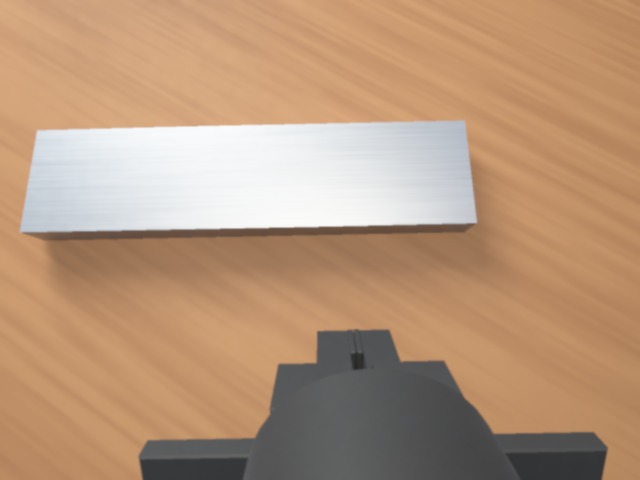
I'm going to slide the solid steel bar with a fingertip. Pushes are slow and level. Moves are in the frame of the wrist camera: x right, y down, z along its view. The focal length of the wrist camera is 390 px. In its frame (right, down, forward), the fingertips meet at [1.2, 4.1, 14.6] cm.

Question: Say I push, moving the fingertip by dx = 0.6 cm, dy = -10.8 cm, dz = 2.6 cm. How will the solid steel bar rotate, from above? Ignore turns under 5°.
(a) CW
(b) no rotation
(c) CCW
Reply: c

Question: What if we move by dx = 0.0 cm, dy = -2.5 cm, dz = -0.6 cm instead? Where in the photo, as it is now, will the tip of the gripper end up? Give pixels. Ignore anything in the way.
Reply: [354, 284]
